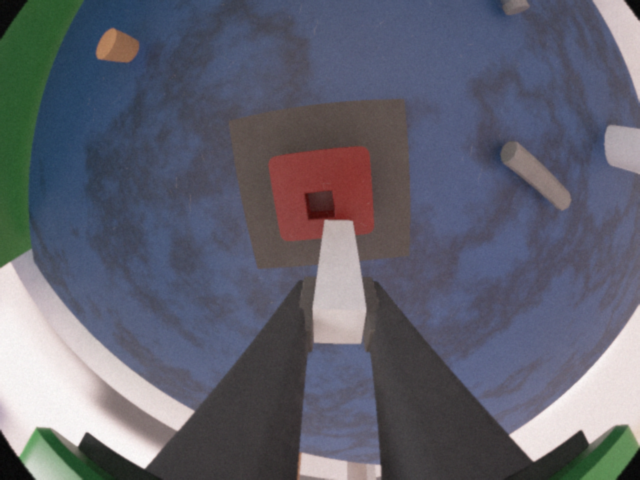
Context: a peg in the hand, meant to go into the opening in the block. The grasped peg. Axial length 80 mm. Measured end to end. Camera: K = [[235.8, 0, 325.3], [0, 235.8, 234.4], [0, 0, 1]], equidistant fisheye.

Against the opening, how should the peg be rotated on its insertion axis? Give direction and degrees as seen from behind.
Anticlockwise 7°

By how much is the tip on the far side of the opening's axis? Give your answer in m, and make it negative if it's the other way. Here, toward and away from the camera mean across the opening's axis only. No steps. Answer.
0.0155

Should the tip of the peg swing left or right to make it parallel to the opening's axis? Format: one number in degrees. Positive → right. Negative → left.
-1

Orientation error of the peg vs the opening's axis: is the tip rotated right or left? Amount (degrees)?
1° right

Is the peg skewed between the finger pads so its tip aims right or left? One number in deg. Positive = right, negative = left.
1

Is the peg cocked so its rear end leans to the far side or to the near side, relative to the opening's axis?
far side

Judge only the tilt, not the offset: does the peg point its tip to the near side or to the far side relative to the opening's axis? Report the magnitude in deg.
3° to the near side

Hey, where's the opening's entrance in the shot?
(319, 205)

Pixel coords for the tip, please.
(338, 233)

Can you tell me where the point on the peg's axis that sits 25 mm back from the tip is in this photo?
(338, 252)

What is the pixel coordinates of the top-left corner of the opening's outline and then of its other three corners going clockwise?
(304, 193), (332, 190), (335, 217), (308, 220)

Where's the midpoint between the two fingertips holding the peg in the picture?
(337, 287)

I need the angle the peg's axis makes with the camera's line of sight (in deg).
24

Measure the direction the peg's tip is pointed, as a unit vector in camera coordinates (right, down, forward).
[0.04, -0.41, 0.91]

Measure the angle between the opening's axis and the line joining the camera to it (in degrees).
15

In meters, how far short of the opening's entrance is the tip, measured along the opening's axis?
Can't tell exactly when looking along the axis: roughly 0.0000 to 0.0130 m. A side view would help.

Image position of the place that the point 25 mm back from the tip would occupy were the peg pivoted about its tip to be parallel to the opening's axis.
(339, 250)

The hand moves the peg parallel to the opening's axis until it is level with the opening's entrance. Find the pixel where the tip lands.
(338, 229)
